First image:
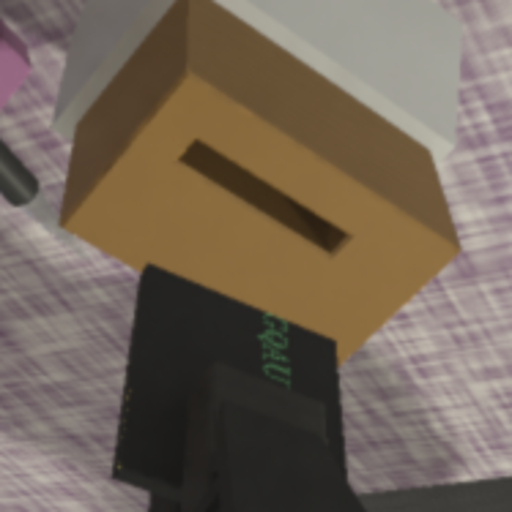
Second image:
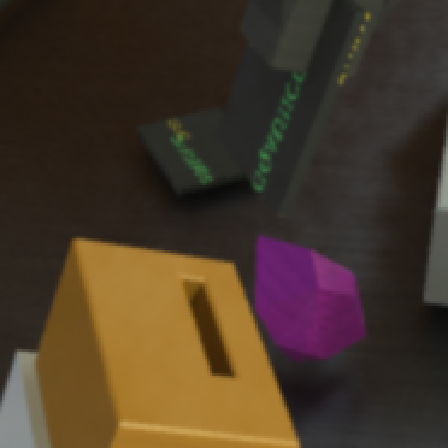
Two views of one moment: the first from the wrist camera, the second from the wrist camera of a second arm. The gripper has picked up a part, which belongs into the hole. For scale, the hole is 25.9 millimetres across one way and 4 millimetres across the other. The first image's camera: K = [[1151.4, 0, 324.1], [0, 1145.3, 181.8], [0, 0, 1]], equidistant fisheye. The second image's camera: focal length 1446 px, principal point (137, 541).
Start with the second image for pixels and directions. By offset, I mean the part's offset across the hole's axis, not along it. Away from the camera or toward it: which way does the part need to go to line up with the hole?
toward

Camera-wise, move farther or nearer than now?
Nearer

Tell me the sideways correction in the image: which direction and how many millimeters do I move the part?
Right, 2.6 mm

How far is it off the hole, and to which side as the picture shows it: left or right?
2.6 mm to the left

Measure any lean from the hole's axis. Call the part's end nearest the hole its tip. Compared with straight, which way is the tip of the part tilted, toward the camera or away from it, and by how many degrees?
Toward the camera, 3°

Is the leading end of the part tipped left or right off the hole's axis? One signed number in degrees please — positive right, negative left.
+1

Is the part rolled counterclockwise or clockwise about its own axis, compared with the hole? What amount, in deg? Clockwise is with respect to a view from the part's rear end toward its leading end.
Counterclockwise, 10°

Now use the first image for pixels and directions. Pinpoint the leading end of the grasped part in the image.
(239, 307)

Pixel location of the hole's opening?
(265, 200)

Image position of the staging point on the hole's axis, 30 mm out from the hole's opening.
(278, 349)

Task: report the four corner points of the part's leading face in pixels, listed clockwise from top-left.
(147, 260), (335, 339), (327, 351), (139, 274)

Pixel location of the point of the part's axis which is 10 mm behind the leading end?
(238, 364)

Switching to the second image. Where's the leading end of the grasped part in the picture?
(250, 175)

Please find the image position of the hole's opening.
(208, 324)

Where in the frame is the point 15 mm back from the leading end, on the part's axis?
(283, 86)

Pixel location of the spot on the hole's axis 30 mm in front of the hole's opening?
(271, 168)

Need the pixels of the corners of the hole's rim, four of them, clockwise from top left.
(181, 276), (203, 279), (236, 376), (212, 373)

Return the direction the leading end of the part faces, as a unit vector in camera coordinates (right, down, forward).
[-0.28, 0.73, 0.62]

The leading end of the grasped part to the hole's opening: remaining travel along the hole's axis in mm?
25.4 mm

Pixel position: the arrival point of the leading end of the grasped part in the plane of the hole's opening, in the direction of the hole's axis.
(198, 306)

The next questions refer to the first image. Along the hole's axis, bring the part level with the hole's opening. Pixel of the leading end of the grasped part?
(233, 185)

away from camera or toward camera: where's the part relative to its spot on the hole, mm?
toward camera, 2.7 mm

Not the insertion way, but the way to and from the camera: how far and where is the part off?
2.7 mm too close to the camera
